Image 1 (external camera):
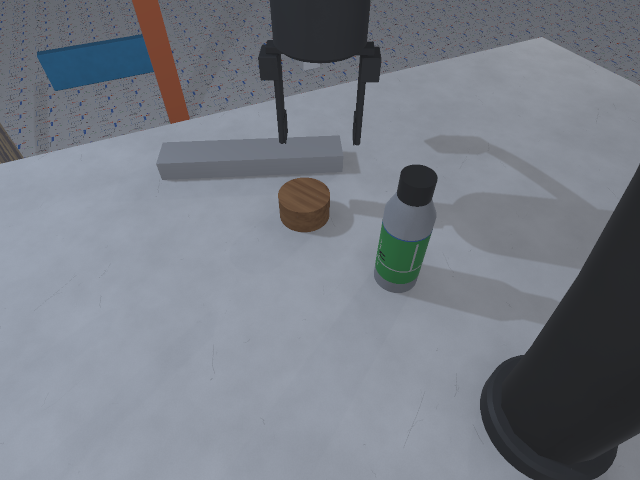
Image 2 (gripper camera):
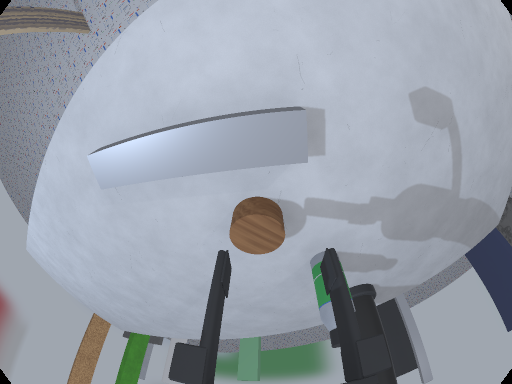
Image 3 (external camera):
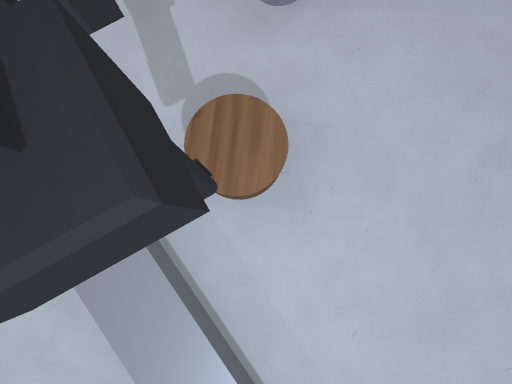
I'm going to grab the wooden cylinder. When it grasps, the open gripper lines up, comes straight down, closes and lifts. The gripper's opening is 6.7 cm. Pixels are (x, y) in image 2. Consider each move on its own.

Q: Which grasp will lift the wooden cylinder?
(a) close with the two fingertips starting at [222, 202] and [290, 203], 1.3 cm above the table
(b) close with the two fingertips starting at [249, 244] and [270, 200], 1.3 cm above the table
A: (b)

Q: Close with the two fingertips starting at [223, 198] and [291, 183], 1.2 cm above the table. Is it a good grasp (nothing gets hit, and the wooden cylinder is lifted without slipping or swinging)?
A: No.

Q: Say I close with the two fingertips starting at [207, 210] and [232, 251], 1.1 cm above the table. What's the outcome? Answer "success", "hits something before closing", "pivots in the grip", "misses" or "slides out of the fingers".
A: misses

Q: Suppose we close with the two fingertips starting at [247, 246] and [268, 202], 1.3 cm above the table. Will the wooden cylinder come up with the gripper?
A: Yes.

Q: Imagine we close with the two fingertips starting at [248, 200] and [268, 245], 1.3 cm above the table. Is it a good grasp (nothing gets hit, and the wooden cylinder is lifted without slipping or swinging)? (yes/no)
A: yes

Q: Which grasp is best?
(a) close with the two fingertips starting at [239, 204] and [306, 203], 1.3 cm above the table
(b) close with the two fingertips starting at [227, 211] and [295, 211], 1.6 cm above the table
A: (b)
